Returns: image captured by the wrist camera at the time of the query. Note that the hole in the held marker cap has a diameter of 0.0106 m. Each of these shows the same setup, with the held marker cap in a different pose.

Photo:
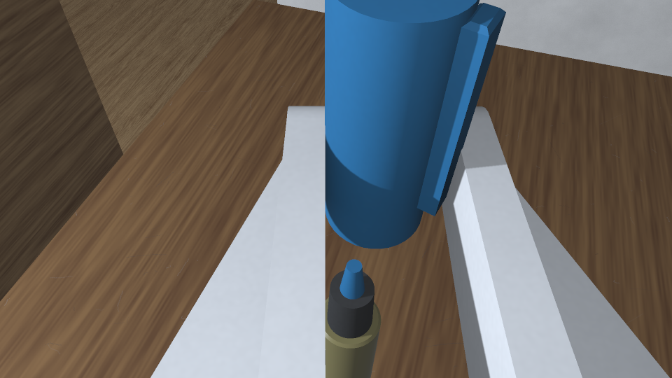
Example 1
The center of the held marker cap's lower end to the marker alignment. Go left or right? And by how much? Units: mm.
left, 2.1 mm
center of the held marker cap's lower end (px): (373, 208)
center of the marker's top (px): (354, 266)
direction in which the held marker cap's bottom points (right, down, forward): [-0.02, 0.61, 0.79]
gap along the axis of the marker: 23.2 mm

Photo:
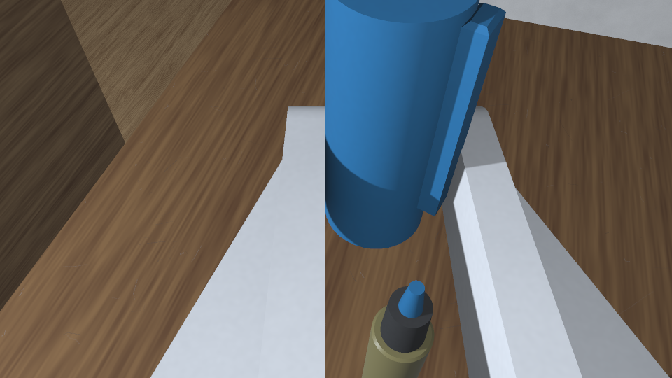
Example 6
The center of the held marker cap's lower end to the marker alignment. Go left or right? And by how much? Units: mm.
right, 9.7 mm
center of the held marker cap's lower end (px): (373, 208)
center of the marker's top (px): (416, 287)
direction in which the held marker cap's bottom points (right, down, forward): [-0.02, 0.61, 0.79]
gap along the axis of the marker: 25.0 mm

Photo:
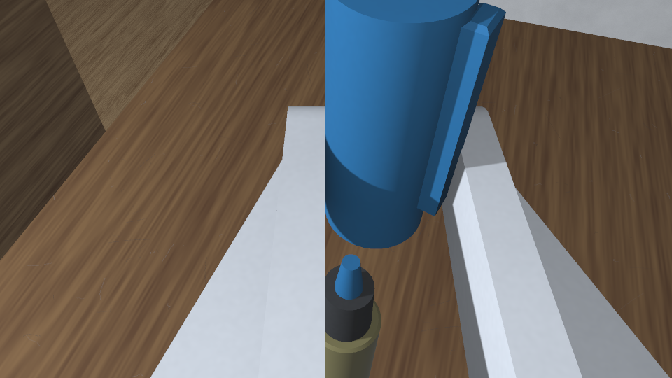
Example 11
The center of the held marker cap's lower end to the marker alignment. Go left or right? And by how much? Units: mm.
left, 2.4 mm
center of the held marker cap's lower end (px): (373, 208)
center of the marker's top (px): (351, 262)
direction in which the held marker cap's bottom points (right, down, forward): [-0.02, 0.61, 0.79]
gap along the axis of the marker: 11.0 mm

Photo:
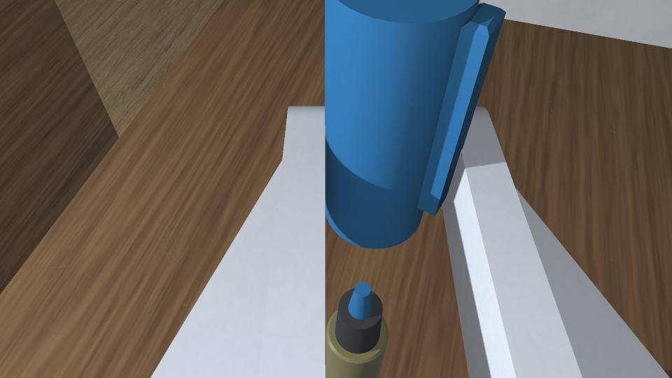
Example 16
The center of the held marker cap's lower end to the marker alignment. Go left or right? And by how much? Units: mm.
0.0 mm
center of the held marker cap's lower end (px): (373, 208)
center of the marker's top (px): (362, 289)
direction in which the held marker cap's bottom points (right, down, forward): [-0.02, 0.61, 0.79]
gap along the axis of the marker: 26.2 mm

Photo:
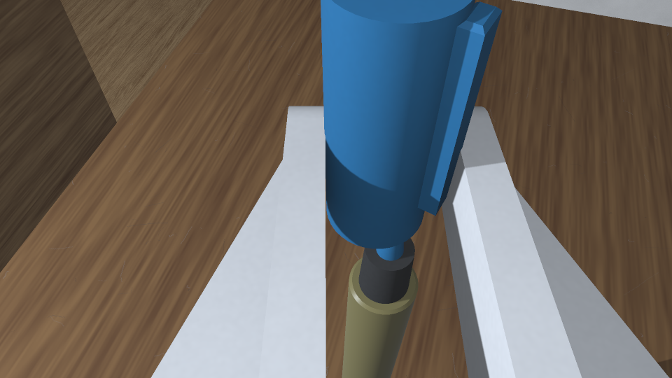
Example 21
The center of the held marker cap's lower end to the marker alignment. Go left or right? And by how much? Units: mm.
right, 3.4 mm
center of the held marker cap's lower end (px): (374, 208)
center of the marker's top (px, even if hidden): (394, 223)
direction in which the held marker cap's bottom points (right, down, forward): [0.00, 0.61, 0.79]
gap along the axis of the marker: 9.2 mm

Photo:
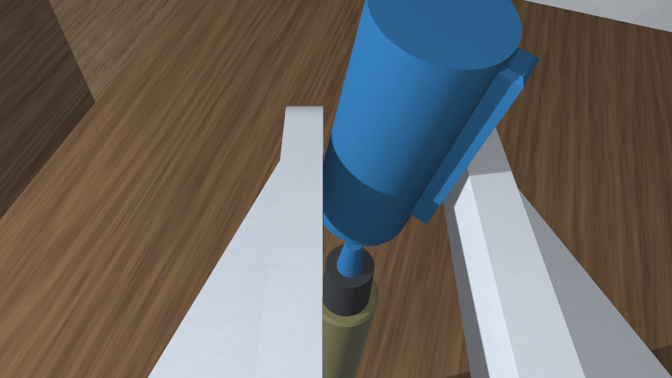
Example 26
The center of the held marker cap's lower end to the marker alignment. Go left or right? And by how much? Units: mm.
left, 0.2 mm
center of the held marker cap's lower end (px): (362, 203)
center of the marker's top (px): (354, 242)
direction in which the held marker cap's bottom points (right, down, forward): [-0.16, 0.50, 0.85]
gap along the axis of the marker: 12.2 mm

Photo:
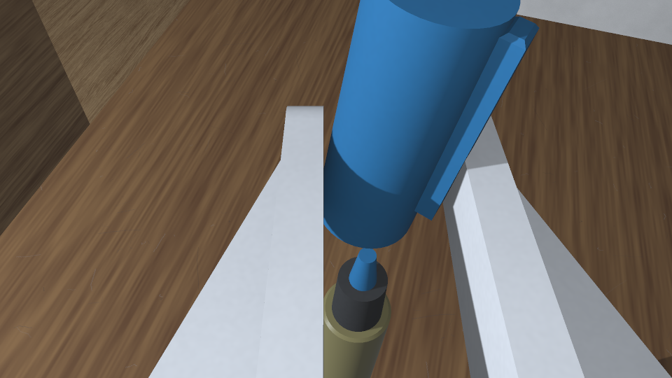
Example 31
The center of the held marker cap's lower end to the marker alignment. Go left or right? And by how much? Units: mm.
right, 1.8 mm
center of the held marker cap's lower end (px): (364, 207)
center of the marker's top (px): (367, 255)
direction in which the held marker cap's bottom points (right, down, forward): [-0.16, 0.60, 0.79]
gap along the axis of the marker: 12.3 mm

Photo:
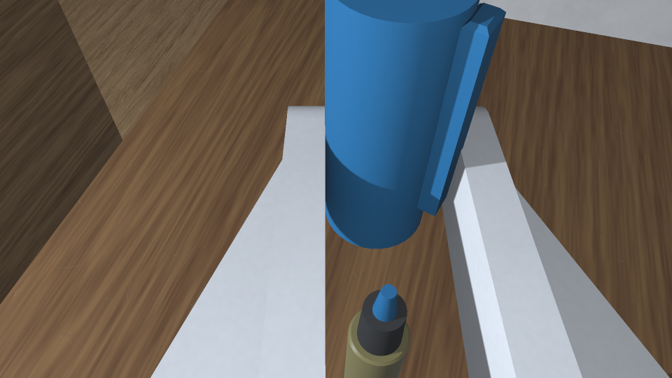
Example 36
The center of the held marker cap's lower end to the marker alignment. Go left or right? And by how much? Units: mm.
right, 4.8 mm
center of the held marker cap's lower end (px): (373, 208)
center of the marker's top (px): (388, 291)
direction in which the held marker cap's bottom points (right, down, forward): [-0.02, 0.61, 0.79]
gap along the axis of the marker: 25.7 mm
